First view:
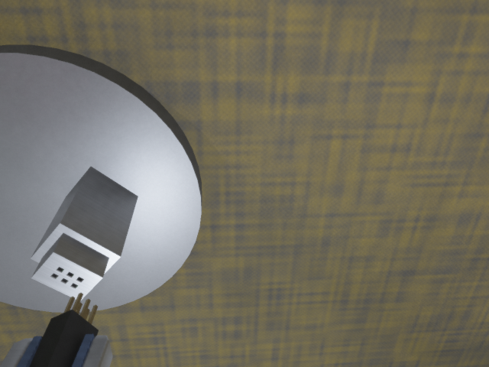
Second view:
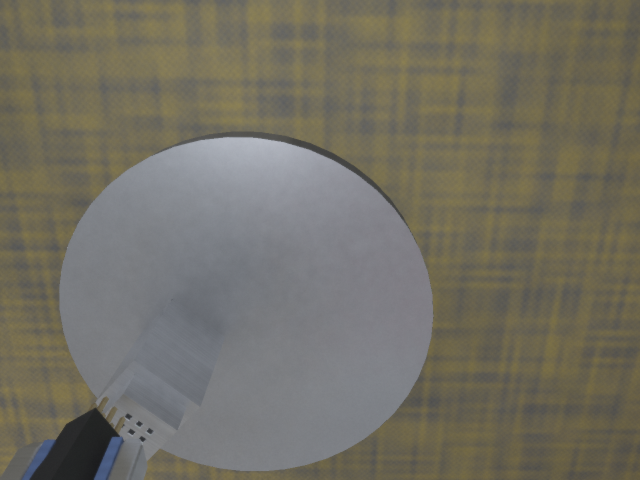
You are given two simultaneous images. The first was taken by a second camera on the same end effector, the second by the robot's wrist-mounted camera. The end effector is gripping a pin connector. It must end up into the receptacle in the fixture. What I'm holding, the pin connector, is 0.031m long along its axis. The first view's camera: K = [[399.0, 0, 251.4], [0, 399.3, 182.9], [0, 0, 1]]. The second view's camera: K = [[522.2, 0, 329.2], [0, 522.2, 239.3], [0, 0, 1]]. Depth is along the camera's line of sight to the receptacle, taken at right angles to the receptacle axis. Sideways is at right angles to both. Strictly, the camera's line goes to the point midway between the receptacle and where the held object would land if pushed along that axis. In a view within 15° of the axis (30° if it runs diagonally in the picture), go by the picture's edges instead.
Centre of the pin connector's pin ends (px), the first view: (84, 301)
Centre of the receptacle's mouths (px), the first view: (67, 277)
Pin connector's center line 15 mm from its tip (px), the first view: (61, 360)
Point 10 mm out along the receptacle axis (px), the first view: (52, 311)
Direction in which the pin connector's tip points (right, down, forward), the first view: [-0.03, -0.56, 0.83]
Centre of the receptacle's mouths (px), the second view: (135, 428)
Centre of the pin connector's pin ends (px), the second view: (108, 411)
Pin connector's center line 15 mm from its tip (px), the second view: (76, 468)
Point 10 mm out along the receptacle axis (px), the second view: (115, 467)
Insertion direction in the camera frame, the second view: [-0.01, -0.33, 0.94]
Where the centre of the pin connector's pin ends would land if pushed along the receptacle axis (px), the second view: (113, 403)
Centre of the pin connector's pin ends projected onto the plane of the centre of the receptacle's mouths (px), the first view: (87, 294)
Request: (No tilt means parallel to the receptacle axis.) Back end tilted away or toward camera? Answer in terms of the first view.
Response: away
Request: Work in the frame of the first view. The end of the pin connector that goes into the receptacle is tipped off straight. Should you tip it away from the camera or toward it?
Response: away
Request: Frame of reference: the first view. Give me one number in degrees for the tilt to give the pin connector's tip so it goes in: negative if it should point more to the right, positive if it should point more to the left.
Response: +2°
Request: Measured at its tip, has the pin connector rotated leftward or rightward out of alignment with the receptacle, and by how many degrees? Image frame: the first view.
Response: Rightward, 2°
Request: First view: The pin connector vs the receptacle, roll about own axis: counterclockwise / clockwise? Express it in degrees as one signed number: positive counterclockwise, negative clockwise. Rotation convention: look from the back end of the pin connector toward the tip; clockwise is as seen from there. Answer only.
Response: -18
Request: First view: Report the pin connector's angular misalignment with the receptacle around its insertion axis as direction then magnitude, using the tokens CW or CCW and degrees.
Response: CW 18
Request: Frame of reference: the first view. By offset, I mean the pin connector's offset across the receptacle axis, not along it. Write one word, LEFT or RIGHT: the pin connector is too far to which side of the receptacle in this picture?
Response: RIGHT
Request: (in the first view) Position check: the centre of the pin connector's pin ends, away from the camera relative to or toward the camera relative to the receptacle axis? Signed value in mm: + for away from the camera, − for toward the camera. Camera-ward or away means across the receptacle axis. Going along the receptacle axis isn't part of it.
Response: 3.7
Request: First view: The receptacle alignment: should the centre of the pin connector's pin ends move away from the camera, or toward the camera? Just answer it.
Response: Toward
